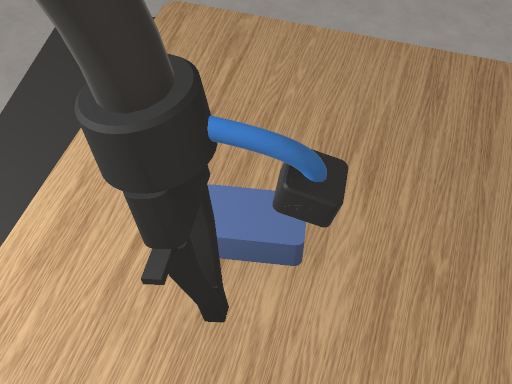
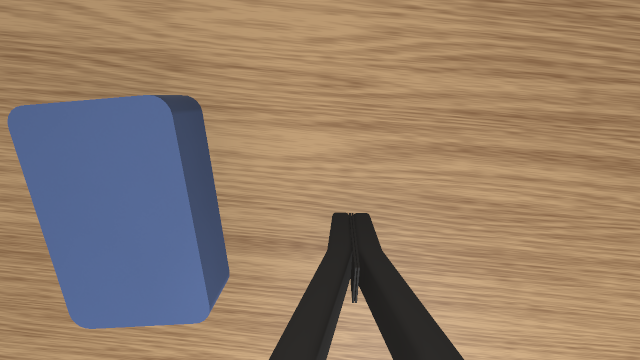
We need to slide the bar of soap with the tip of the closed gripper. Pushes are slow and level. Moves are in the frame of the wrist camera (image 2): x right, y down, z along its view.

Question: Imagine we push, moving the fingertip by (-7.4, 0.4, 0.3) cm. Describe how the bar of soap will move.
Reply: It slides, and turns clockwise by about 25° (seen from above).

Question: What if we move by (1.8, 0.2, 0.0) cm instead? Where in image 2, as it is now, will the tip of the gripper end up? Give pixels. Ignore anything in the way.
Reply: (393, 232)
